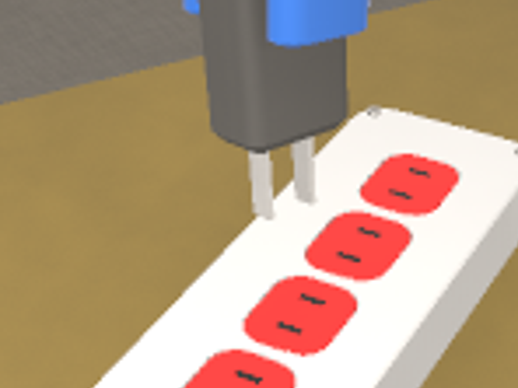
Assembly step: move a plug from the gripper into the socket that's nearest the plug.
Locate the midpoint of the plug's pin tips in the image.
[285, 209]
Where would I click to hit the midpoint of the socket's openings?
[300, 313]
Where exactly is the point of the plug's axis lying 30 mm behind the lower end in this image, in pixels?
[277, 85]
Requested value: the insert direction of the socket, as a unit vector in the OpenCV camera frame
[0.03, 0.68, 0.73]
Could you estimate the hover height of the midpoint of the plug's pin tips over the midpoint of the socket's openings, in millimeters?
29.6 mm
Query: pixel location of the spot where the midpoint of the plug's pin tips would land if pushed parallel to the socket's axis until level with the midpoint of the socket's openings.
[285, 304]
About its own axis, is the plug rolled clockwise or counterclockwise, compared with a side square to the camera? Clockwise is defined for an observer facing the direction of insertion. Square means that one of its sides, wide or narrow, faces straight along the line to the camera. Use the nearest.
Counterclockwise
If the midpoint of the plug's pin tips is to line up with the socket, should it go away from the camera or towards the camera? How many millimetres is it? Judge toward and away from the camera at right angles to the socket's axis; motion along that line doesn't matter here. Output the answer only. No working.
Towards, 3.9 mm
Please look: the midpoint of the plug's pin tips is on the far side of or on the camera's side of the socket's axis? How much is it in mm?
Far side, 3.9 mm
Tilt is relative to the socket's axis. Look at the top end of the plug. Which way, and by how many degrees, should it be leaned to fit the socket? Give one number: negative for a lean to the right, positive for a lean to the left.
-3°
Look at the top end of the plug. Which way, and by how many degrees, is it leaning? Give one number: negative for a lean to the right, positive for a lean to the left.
+3°
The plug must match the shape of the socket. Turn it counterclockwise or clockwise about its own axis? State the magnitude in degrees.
Counterclockwise, 23°
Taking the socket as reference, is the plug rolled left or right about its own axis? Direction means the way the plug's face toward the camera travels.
Left
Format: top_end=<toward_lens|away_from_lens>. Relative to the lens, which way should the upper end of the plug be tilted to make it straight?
top_end=toward_lens
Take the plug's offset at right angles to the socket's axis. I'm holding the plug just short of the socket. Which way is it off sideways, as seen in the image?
Left.
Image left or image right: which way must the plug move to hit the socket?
Image right
